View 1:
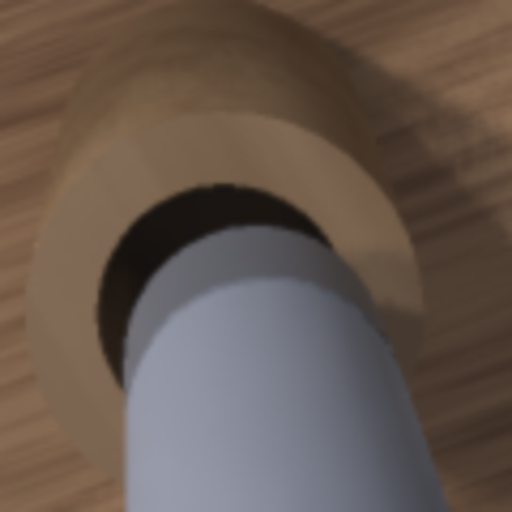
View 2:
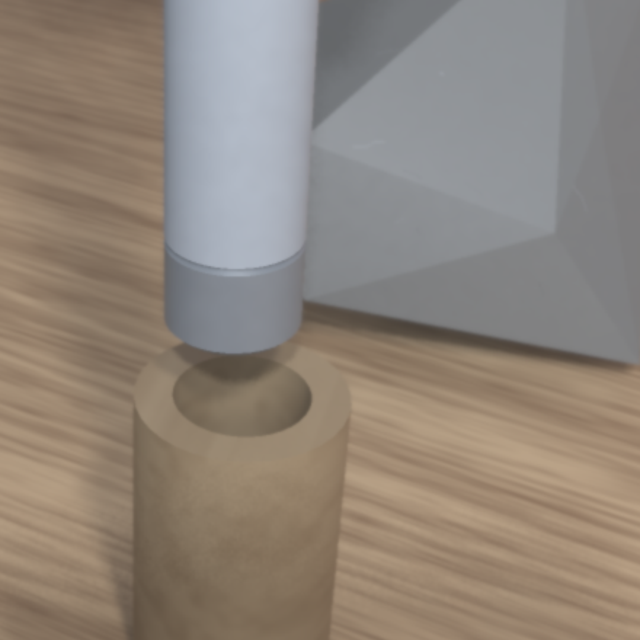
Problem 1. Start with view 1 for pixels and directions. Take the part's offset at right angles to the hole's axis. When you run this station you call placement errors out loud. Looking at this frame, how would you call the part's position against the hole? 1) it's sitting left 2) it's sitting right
2
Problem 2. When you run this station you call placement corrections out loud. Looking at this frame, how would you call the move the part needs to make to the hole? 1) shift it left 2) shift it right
1
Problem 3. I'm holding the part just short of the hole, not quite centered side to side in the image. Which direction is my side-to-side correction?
Leftward.
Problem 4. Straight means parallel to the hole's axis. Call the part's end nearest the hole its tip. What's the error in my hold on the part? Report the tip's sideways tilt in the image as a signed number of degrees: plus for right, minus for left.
-1.6°
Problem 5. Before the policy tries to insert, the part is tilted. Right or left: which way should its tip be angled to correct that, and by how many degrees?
Right, 1.6 degrees
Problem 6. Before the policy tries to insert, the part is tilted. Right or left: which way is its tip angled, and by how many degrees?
Left, 1.6 degrees
